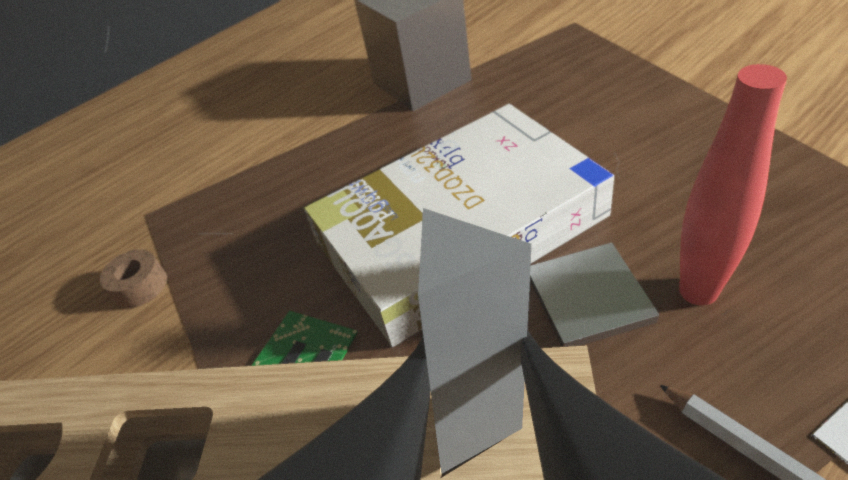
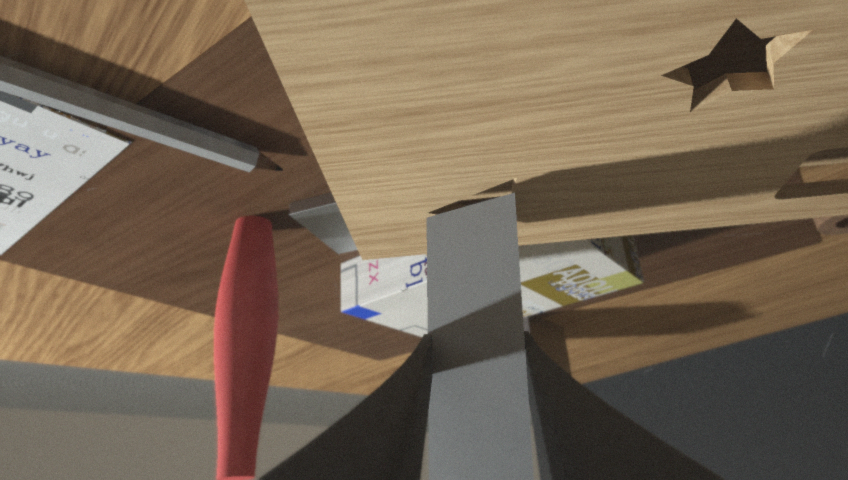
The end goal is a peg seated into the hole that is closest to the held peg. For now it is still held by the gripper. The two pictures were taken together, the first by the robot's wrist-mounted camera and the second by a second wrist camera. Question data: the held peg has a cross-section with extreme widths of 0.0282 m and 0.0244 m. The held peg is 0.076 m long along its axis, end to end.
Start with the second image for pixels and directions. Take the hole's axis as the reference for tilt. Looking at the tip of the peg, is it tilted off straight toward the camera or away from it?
Toward

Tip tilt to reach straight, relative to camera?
4° away from the camera.

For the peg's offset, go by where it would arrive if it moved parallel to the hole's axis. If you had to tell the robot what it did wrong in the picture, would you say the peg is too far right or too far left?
I'd say it's too far left.

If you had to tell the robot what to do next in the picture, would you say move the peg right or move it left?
I'd say move it right.

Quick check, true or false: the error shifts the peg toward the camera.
True

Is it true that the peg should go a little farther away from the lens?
Yes

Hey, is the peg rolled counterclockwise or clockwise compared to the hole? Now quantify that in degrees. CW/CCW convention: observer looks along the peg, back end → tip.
0 degrees
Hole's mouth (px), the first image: [467, 431]
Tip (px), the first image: [468, 429]
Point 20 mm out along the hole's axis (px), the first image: [460, 399]
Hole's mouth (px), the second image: [484, 207]
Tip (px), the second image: [483, 215]
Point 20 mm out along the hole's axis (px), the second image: [492, 270]
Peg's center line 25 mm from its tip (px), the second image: [487, 300]
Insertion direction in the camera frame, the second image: [-0.06, -0.90, 0.43]
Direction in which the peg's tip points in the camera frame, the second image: [-0.01, -0.93, 0.36]
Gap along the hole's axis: 3.0 mm
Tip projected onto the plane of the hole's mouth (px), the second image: [482, 205]
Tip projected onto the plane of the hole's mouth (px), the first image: [469, 433]
